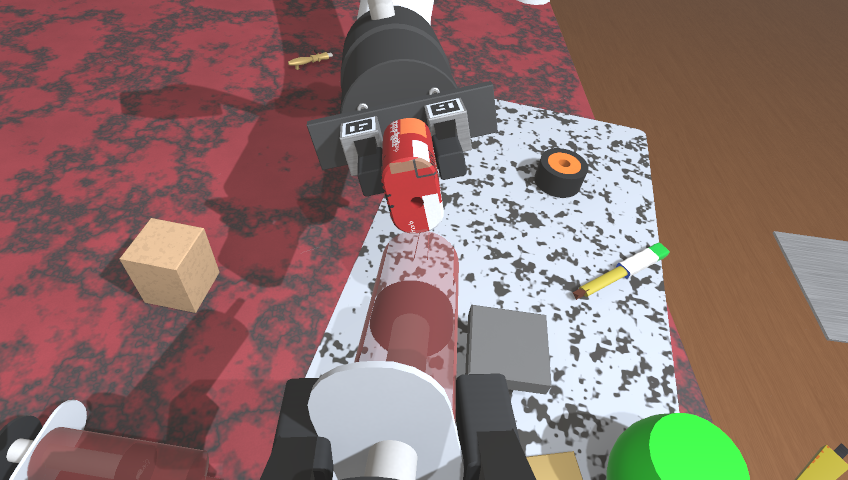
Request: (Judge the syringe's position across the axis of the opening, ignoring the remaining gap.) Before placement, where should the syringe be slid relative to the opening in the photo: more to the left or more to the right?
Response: It should be slid more to the left.

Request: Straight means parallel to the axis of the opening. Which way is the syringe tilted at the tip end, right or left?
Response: Right

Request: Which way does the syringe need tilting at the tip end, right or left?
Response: Left

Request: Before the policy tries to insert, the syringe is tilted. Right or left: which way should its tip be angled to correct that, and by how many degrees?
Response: Left, 7 degrees

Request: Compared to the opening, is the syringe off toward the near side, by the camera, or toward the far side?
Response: Toward the near side, 1.2 mm.

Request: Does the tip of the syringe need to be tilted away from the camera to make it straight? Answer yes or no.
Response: no

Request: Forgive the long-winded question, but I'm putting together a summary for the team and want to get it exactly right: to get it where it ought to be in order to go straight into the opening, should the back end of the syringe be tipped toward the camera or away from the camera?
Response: Away

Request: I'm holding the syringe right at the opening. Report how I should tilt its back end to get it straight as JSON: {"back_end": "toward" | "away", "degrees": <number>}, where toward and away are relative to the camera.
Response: {"back_end": "away", "degrees": 5}
